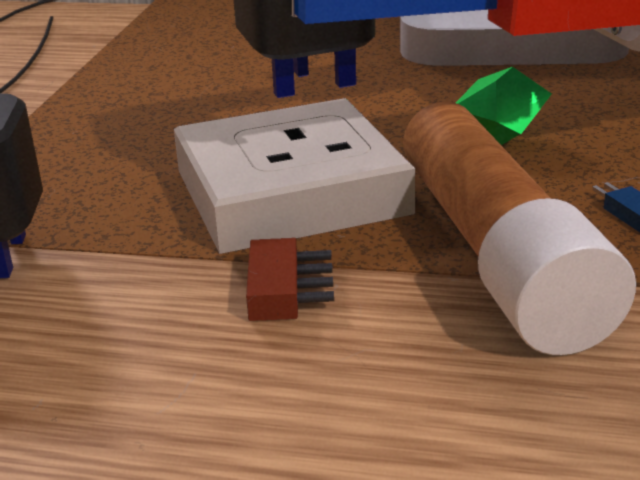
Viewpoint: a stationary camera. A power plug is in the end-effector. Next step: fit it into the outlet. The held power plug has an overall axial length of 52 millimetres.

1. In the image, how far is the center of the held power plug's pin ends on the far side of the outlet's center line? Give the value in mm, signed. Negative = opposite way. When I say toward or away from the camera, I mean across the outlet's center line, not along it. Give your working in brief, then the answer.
Tip at x=306, y=80, outlet at x=301, y=141
Gap along the axis ≈ 24.8 mm
Pushed straight in, it lands at x=309, y=145
Its miss has a component of 3.8 px towards the camera
Scale that way ≈ 1.16 px/mm
Offset = 3.8 / 1.16 = 3.3 mm
So: -3.3
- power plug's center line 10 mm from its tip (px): x=305, y=52
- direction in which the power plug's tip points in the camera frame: [0.04, 0.85, 0.52]
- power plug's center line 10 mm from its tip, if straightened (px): x=305, y=52
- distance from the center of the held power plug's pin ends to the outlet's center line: 4.5 mm
